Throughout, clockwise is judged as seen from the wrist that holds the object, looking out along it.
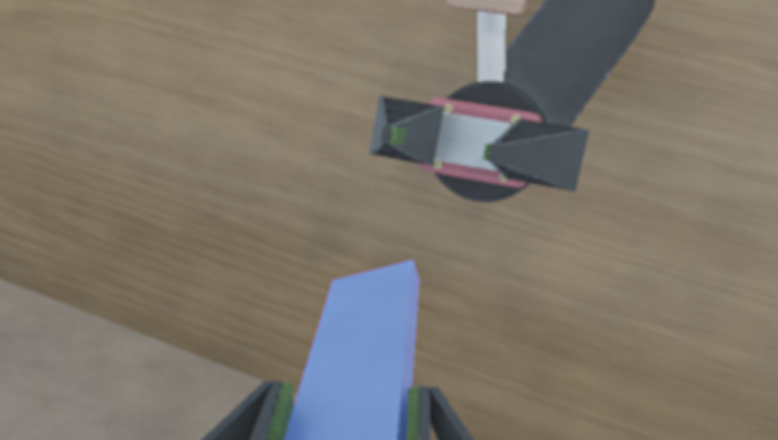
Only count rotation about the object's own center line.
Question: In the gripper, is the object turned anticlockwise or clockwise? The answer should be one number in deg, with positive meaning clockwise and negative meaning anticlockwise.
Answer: -17
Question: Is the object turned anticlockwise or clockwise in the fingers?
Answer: Anticlockwise
